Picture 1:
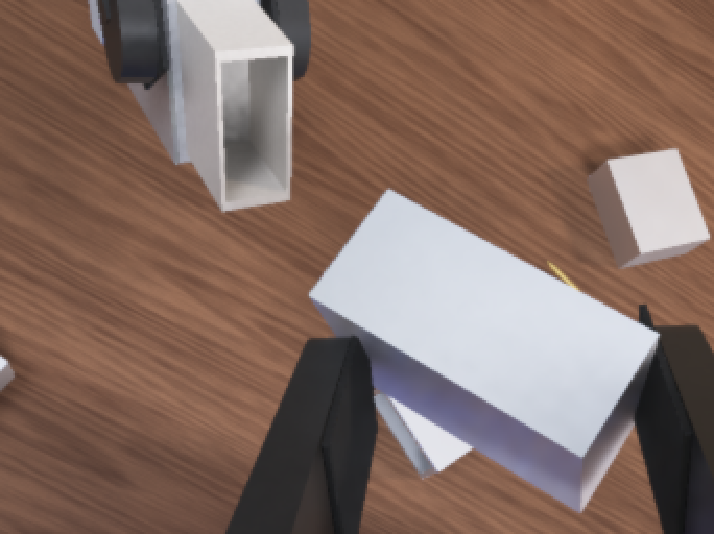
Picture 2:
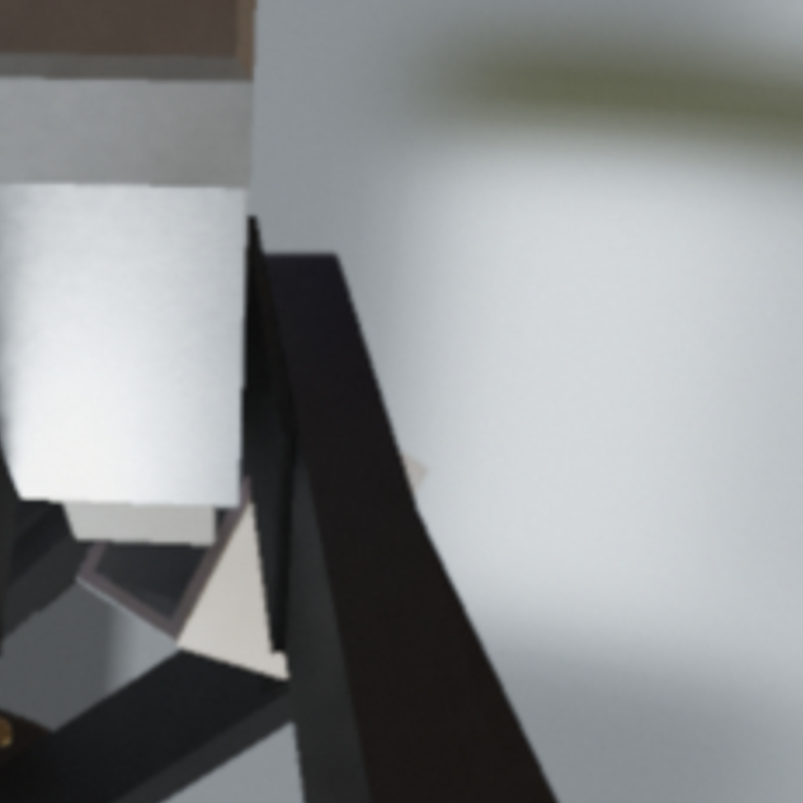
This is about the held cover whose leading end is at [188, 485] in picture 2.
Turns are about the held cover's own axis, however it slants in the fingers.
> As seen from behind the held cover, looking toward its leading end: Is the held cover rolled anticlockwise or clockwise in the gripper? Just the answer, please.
Anticlockwise
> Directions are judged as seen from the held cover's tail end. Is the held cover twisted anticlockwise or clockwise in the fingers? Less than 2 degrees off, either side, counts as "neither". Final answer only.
Anticlockwise
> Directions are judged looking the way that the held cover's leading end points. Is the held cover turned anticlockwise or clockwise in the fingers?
Anticlockwise
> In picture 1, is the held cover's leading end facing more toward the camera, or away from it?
Away
